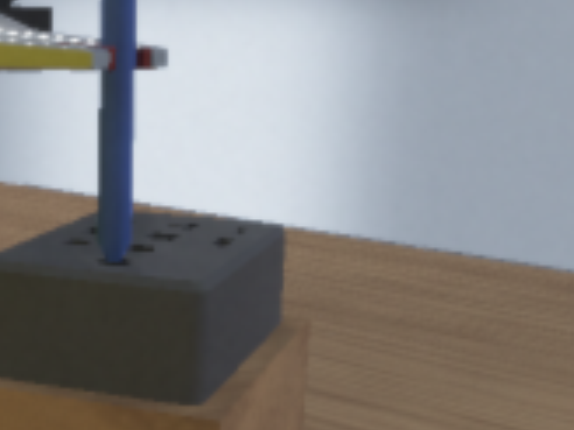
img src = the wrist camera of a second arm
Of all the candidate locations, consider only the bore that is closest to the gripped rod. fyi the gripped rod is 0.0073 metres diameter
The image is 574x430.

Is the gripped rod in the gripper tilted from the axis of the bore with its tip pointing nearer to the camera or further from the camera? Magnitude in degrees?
0°
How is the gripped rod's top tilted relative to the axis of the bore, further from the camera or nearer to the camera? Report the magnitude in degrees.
0°
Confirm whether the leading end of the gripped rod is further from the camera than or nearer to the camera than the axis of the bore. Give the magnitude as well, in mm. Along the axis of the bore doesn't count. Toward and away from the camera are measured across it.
Can't tell exactly from this view: somewhere between 11.0 mm nearer and 4.0 mm further. A closer look or another angle would help.
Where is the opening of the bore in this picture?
(113, 261)
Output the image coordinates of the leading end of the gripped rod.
(113, 261)
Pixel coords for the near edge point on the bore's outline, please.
(113, 265)
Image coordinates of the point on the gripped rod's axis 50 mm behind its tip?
(118, 16)
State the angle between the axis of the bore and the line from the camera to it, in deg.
78°
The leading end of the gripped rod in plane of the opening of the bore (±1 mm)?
yes
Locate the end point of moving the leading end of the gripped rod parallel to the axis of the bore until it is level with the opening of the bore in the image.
(113, 261)
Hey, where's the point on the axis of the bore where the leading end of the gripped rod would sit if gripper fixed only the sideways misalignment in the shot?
(113, 261)
